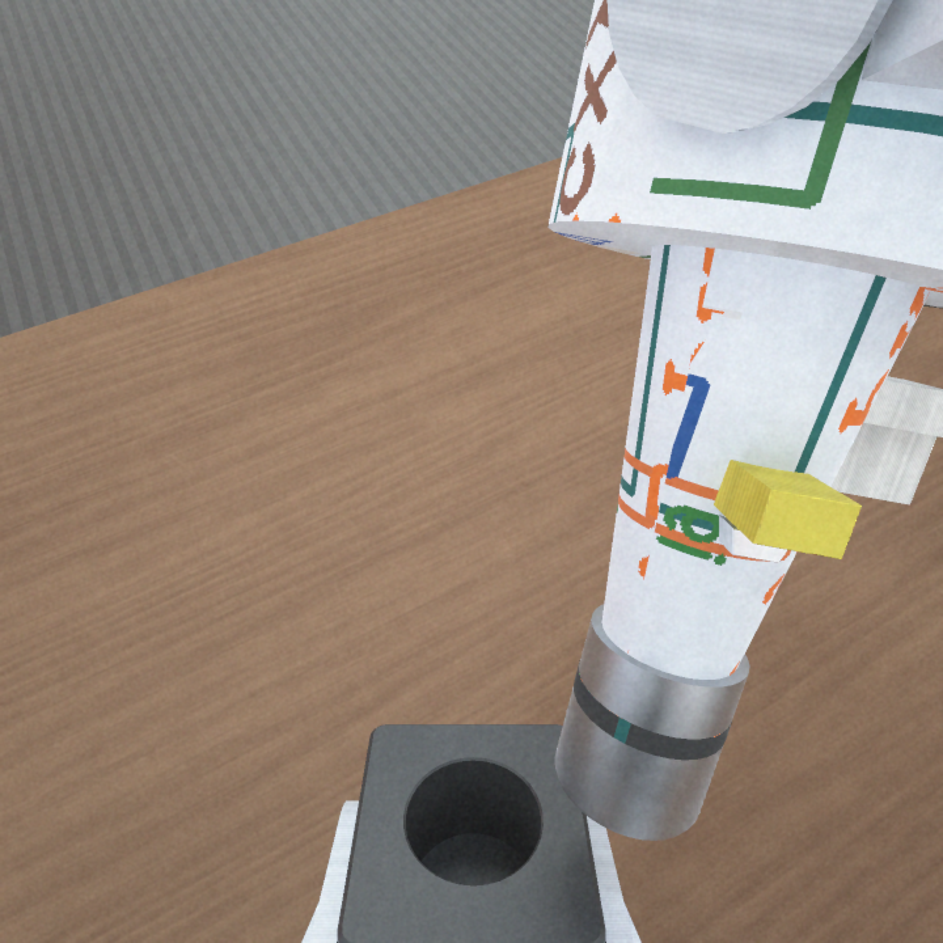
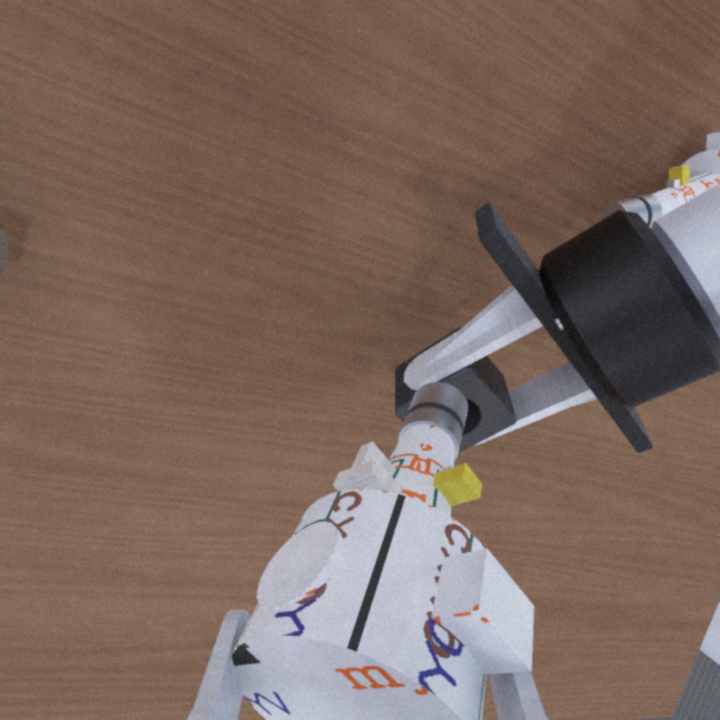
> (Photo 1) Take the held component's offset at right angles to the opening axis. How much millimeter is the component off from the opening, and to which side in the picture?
20 mm to the right
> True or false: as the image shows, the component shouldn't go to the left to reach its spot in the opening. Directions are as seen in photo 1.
False
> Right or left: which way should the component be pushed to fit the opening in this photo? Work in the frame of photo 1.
It should be pushed to the left.
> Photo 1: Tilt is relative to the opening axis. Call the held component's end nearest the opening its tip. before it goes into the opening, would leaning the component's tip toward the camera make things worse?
yes
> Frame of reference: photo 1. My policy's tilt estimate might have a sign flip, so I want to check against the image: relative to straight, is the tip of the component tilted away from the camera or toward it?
The tip is tilted toward the camera.
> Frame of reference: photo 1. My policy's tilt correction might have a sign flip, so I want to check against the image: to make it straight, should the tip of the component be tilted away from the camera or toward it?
The tip should be tilted away from the camera.
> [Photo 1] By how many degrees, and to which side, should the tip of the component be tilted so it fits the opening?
9° to the right
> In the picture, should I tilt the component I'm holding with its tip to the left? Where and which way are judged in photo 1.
No
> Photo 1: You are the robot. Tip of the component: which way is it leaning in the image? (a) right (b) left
b
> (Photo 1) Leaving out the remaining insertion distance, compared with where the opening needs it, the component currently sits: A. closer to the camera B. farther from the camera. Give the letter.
A
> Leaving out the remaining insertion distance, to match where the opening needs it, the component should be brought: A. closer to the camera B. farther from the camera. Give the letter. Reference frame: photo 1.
B
